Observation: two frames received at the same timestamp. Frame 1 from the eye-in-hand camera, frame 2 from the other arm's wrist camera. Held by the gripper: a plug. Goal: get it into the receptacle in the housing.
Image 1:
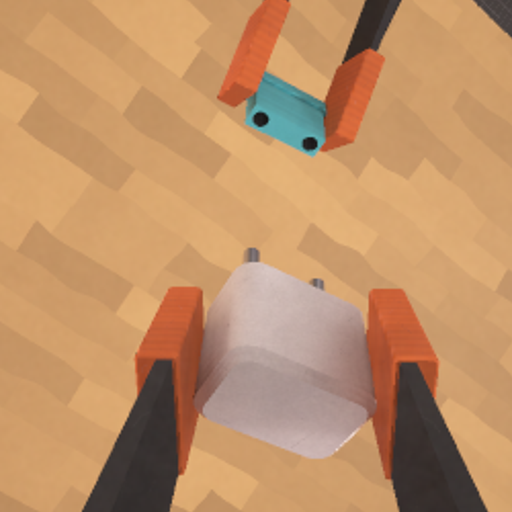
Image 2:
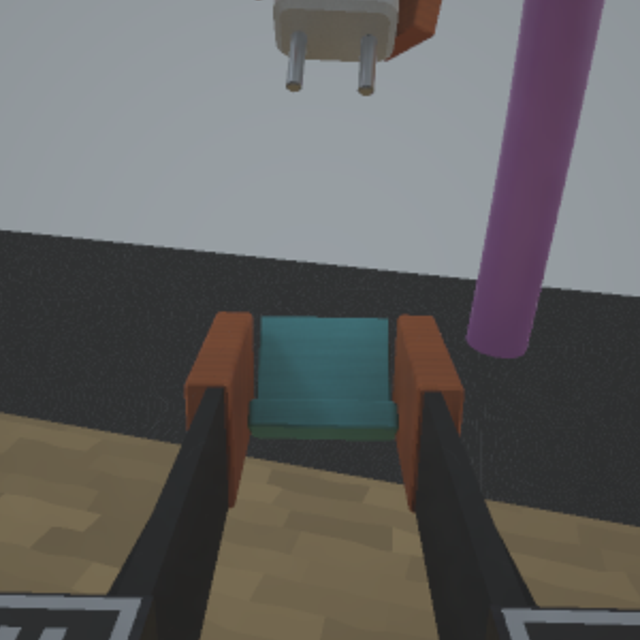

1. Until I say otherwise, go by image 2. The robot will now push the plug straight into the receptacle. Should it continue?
No. Swing the plug's tail end 3 deg to the left and 6 deg away from the viewer, pivoting on its tip. Then slide it straight in.

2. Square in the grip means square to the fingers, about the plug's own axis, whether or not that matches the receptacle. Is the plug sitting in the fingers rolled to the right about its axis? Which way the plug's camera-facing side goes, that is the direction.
No
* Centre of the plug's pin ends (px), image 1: x=284, y=268
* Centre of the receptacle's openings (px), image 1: x=285, y=131
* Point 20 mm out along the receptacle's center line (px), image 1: x=285, y=165
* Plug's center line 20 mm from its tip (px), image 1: x=284, y=320
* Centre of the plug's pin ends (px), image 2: x=329, y=90
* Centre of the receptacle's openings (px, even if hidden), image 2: x=324, y=324
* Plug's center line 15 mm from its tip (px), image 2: x=333, y=44
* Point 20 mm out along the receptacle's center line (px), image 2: x=325, y=245
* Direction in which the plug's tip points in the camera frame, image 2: [-0.08, 0.94, -0.33]
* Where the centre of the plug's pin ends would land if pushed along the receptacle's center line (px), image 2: x=326, y=325
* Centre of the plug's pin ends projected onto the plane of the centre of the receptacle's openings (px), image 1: x=284, y=132
